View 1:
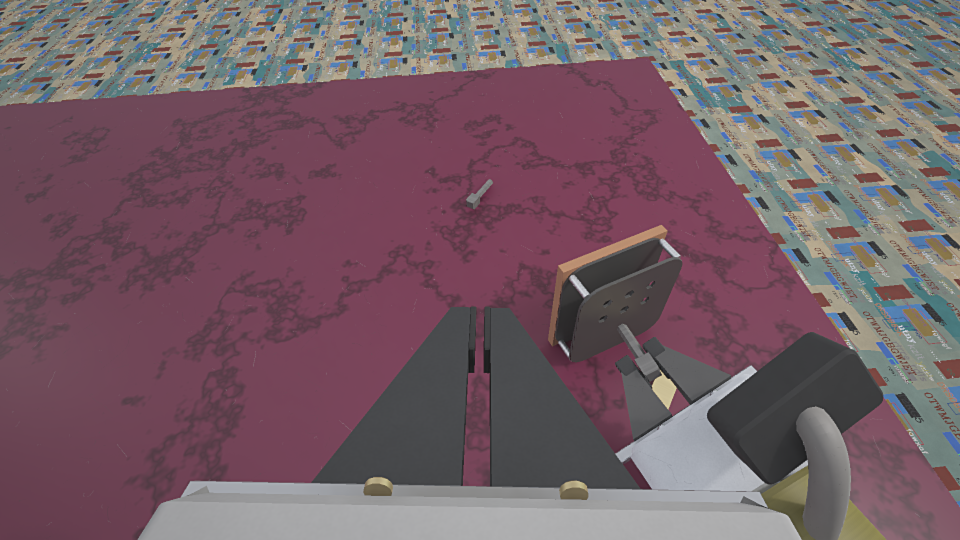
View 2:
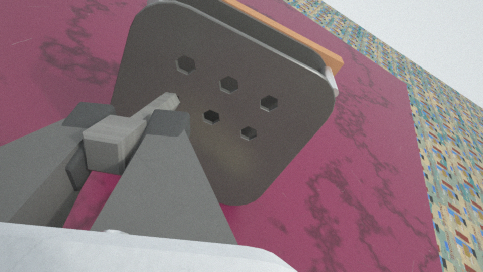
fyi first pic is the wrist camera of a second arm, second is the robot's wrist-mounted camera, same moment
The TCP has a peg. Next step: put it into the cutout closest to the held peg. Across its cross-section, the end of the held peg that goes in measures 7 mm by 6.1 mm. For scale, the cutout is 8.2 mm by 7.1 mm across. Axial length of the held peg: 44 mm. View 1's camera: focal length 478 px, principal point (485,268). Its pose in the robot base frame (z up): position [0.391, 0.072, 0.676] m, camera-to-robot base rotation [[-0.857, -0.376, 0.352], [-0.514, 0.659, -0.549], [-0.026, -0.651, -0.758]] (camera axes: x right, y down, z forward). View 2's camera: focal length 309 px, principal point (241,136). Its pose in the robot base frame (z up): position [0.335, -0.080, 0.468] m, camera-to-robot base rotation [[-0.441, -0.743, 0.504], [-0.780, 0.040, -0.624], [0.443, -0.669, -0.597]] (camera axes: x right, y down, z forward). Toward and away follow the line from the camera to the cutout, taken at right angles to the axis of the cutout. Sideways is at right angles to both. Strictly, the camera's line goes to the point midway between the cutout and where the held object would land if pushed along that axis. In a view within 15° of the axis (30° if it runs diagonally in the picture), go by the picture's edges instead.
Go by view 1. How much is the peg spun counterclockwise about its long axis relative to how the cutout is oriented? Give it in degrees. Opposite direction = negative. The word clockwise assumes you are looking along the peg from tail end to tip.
22.2
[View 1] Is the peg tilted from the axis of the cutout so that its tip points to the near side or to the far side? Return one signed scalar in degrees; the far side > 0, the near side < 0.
16.7
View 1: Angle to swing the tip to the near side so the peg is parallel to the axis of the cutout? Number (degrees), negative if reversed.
16.7
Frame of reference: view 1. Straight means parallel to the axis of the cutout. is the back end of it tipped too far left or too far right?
left
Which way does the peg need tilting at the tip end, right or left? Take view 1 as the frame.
Left
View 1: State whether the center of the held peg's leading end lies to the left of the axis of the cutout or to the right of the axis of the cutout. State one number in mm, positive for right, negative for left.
-3
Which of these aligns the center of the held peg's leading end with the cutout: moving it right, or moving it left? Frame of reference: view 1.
right
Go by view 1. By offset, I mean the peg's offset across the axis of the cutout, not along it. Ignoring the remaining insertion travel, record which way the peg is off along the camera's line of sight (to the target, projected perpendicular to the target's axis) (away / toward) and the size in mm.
Away, 5 mm
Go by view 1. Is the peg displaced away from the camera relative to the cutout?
Yes
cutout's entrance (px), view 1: (607,303)
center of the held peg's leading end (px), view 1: (621,327)
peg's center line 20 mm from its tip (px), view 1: (635,347)
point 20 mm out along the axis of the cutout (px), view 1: (624,325)
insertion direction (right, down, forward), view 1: [-0.43, -0.68, 0.60]
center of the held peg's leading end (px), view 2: (170,100)
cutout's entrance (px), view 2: (185,65)
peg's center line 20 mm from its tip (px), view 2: (147,120)
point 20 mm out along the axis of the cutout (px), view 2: (173,92)
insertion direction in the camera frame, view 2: [0.06, -0.64, 0.76]
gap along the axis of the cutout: 18 mm
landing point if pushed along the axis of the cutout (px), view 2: (181,76)
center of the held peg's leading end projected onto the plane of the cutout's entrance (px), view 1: (606,308)
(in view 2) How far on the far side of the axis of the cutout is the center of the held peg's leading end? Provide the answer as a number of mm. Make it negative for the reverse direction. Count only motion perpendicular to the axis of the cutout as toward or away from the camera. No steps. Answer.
5
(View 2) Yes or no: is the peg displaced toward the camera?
No
